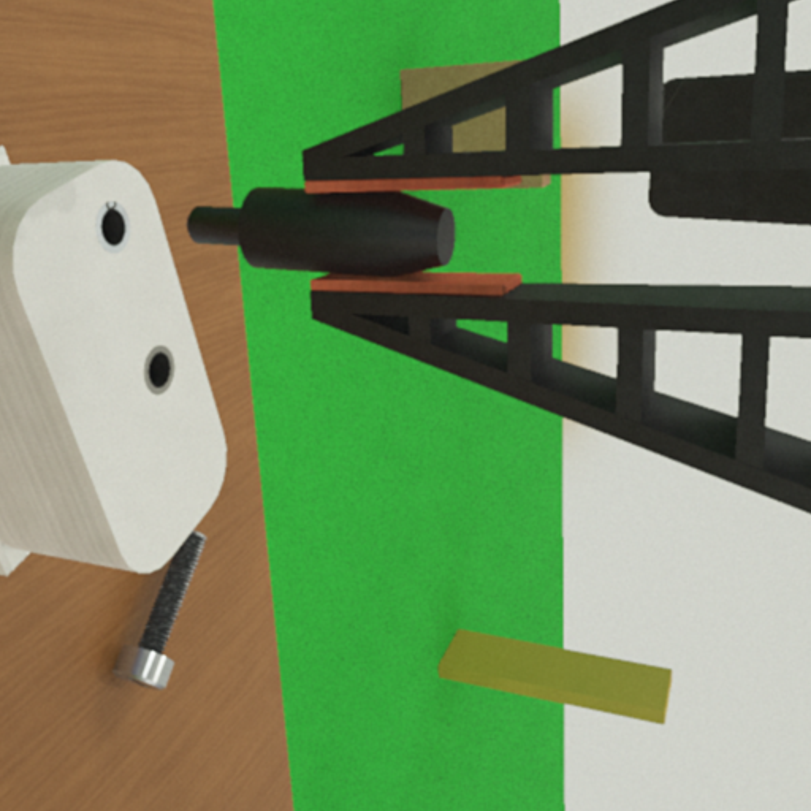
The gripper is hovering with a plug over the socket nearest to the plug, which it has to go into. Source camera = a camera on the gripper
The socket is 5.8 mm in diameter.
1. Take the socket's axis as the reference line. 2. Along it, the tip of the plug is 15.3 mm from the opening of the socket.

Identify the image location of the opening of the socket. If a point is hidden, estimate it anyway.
[113, 227]

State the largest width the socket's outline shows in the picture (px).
38

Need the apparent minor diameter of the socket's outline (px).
25

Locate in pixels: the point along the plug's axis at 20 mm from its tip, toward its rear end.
[316, 230]

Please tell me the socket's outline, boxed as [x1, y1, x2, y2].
[100, 208, 125, 246]

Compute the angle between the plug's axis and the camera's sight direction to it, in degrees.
56

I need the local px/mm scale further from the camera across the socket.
4.3

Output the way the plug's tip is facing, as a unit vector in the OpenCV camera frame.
[-0.92, -0.09, 0.39]

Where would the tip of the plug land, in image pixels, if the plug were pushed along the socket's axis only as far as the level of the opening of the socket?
[110, 224]

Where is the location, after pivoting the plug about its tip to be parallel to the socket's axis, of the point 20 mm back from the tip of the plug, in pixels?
[315, 223]

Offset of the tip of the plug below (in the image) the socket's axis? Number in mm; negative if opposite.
-0.4

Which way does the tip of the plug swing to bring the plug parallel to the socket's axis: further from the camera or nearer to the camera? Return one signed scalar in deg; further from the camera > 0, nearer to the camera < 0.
0

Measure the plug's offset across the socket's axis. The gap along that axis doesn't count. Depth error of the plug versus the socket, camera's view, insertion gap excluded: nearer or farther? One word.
nearer

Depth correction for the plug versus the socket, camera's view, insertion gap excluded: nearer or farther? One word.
farther

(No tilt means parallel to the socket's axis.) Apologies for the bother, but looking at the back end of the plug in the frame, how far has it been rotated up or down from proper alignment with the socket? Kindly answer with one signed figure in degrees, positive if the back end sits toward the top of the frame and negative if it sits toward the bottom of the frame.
-3°

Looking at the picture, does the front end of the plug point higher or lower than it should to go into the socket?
higher
